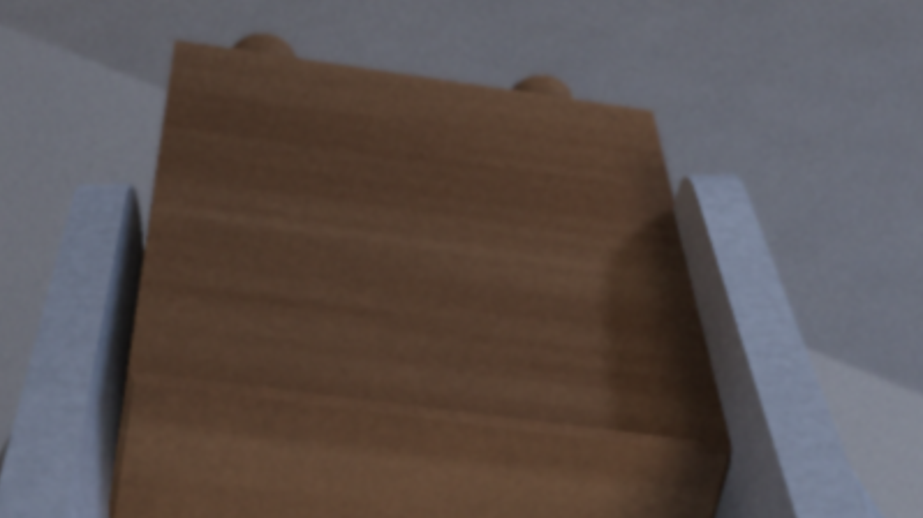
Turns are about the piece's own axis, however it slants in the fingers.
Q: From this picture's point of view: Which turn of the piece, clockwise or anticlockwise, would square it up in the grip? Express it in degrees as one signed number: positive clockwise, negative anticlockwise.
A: -10
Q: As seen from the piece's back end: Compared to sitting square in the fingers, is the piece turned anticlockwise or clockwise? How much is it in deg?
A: 10° clockwise
